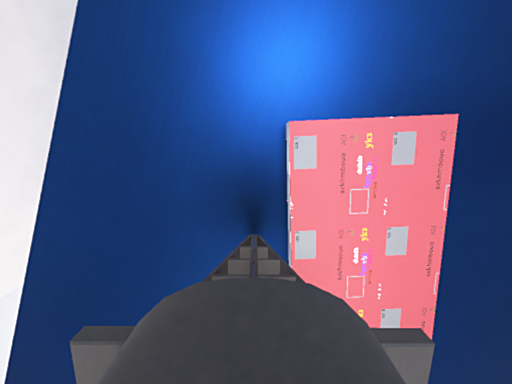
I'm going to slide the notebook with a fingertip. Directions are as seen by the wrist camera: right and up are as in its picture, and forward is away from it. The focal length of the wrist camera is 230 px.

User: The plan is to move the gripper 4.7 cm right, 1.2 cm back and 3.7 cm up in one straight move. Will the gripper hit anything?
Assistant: Yes
